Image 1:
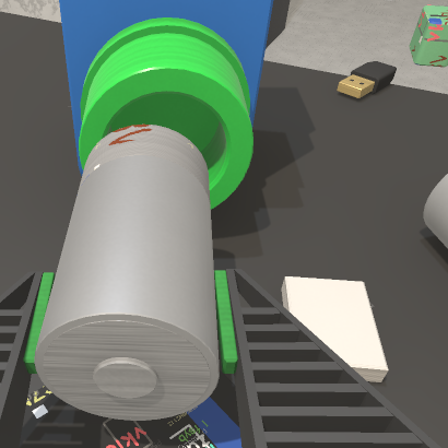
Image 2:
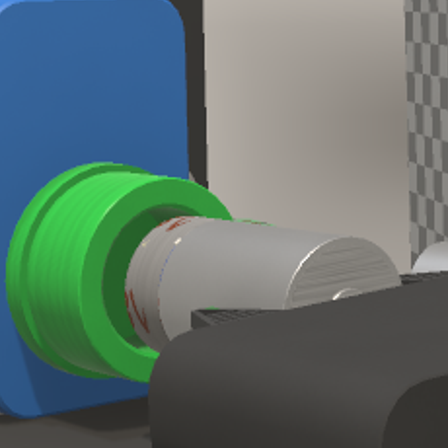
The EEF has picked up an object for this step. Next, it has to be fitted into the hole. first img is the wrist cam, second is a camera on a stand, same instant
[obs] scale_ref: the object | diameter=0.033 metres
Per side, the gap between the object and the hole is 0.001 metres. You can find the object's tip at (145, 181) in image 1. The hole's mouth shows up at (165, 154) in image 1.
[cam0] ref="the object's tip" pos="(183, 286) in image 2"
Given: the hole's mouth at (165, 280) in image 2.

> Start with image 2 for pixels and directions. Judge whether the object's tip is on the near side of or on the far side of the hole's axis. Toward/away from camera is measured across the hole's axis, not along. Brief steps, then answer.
Image 2: tip at (183, 286), hole at (165, 280)
Image 1: tip at (145, 181), hole at (165, 154)
Let g be the gap along the axis, d the offset away from image 2's camera, and s the offset downward in image 2
s ≈ 0.6 mm
In image 2 it looks 4.4 mm out along the axis: 0.59 g + 0.81 d = 4.4
In image 1 it looks -5.2 mm across the axis (right is positive): 0.95 d - 0.3 s = -5.2
Solving: g = 14.7 mm, d = -5.3 mm
=> Near side
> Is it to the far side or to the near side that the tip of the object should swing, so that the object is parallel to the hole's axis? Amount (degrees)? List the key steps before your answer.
Tip at (183, 286)
30 mm back along its center line: (259, 299)
If it were straight, that would be at (263, 300)
The difference has a component of 4.5 px to the near side
At about 3.49 px/mm, that's 4.5 / 3.49 = 1.3 mm
Its tail end leans asin(1.3 / 30) = 2° that way, so its tip points to the far side
=> Near side, 2°
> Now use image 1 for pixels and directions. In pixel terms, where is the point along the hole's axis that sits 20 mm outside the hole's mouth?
(165, 196)
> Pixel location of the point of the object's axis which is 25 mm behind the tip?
(139, 243)
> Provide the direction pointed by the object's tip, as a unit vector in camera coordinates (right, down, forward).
[0.08, -0.71, 0.70]
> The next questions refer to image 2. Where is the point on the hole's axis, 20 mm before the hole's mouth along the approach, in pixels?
(215, 289)
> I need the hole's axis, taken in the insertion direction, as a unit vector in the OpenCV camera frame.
[-0.65, 0.01, 0.76]
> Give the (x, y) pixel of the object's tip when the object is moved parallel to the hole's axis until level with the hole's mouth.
(147, 279)
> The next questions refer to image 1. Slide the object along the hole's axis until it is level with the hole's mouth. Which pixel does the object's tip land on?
(146, 152)
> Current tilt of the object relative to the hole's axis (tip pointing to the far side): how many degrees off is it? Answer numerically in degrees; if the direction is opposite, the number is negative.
1
